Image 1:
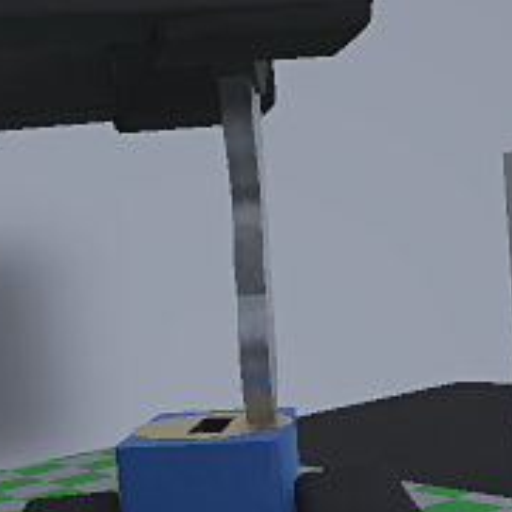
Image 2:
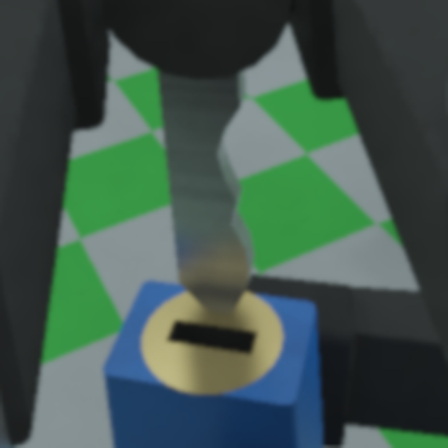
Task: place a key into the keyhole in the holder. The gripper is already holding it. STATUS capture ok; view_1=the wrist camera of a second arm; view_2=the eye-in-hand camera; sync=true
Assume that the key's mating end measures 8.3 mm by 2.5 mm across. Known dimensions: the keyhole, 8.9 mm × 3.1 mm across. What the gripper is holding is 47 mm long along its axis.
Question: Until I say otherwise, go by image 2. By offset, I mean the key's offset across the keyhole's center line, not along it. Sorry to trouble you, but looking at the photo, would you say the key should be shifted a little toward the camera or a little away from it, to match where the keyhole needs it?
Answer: toward

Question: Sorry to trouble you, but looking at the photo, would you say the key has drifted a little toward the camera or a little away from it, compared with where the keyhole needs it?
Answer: away

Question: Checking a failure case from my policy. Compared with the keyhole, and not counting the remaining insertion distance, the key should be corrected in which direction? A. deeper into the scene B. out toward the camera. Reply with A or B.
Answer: B

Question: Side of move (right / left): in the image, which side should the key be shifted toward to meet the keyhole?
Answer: Left
